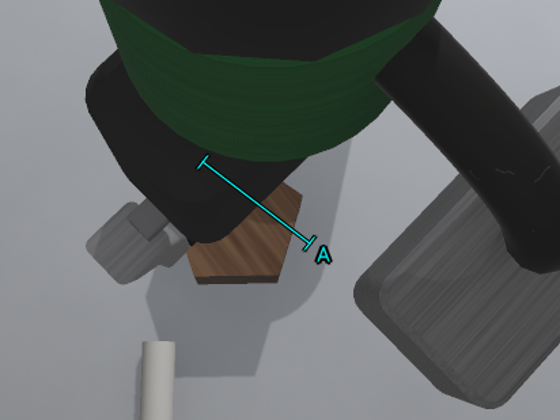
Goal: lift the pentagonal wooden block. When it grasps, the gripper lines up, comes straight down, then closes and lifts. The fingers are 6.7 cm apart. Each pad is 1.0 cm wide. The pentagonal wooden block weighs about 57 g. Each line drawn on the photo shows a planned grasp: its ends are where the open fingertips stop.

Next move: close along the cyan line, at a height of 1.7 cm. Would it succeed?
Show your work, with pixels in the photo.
Open fingertips: (202, 161) and (309, 243)
Way in: clear.
The fingers overlap it by 1.7 cm from their tips.
Width at the pads: 5.0 cm
Once gripped, the pads press on it about 20° from head-on.
Weight: about 57 g
Center of mass: (236, 224), 1.4 cm horizontally from the middle of where it's gripped
The pads can hold that.
Answer: Yes
